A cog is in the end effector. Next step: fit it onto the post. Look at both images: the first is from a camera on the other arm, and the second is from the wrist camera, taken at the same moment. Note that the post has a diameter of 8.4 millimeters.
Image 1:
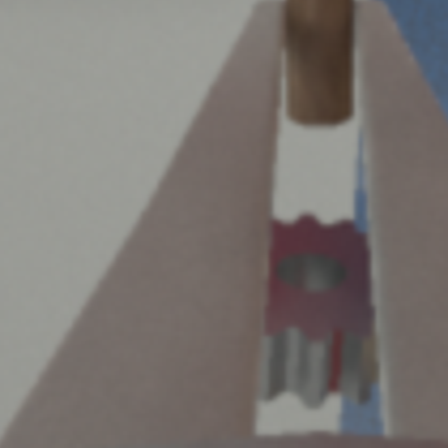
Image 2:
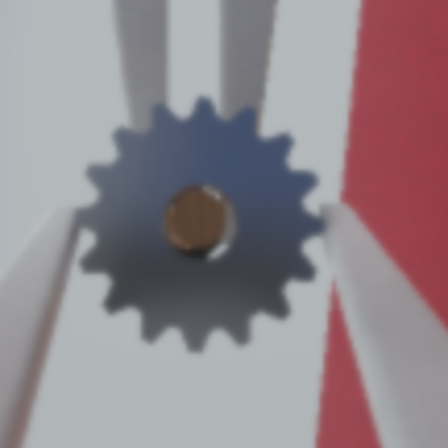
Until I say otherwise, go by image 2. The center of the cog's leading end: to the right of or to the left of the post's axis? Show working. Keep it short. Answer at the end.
Leading end at [200, 224], post at [198, 218]
Gap along the axis ≈ 21.1 mm
Pushed straight on, it lands at [191, 227]
Its miss has a component of 7.0 px to the left
Scale that way ≈ 6.7 px/mm
Offset = 7.0 / 6.7 = 1.0 mm
Final answer: left
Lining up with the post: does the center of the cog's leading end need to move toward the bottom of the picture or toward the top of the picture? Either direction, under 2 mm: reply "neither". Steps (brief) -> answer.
Leading end at [200, 224], post at [198, 218]
Gap along the axis ≈ 21.1 mm
Pushed straight on, it lands at [191, 227]
Its miss has a component of 9.5 px toward the bottom of the picture
Scale that way ≈ 6.83 px/mm
Offset = 9.5 / 6.83 = 1.4 mm
Final answer: neither
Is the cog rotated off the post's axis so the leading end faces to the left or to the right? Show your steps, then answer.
Leading end at [200, 224]
10 mm back along its center line: [200, 220]
If it were straight, that would be at [205, 222]
The difference has a component of 5.0 px to the left
At about 8.28 px/mm, that's 5.0 / 8.28 = 0.6 mm
Its back end leans asin(0.6 / 10) = 3° that way, so its leading end points to the right
Final answer: right
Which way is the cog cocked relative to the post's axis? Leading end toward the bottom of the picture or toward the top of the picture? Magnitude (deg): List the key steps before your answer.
Leading end at [200, 224]
10 mm back along its center line: [200, 220]
If it were straight, that would be at [205, 222]
The difference has a component of 1.4 px toward the top of the picture
At about 8.44 px/mm, that's 1.4 / 8.44 = 0.2 mm
Its back end leans asin(0.2 / 10) = 1° that way, so its leading end points toward the bottom of the picture
Final answer: down, 1°
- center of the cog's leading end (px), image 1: [311, 271]
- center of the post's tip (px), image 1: [320, 113]
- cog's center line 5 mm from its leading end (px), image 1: [309, 309]
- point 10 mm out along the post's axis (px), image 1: [320, 191]
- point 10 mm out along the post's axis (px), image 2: [203, 216]
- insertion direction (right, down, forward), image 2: [-0.07, 0.21, 0.97]
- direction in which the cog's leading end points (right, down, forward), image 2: [-0.01, 0.23, 0.97]
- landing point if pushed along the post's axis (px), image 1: [311, 109]
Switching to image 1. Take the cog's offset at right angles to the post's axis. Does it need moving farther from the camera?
No.
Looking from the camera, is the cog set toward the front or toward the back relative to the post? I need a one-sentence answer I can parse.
It is set toward the back.
